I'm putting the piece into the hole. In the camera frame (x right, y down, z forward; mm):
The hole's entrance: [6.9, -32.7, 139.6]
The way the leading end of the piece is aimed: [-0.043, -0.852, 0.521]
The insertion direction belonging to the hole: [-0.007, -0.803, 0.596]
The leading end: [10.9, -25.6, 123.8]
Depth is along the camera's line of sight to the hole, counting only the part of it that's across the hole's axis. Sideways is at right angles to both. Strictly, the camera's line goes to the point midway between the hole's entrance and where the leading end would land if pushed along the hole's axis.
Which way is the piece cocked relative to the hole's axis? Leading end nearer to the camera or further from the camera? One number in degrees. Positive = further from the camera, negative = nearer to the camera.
-5

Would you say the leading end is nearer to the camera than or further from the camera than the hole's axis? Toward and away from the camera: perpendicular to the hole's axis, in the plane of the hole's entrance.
nearer

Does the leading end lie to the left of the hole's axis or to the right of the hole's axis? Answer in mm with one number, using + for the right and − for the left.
+4.8

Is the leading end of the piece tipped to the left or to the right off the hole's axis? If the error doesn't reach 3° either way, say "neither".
neither
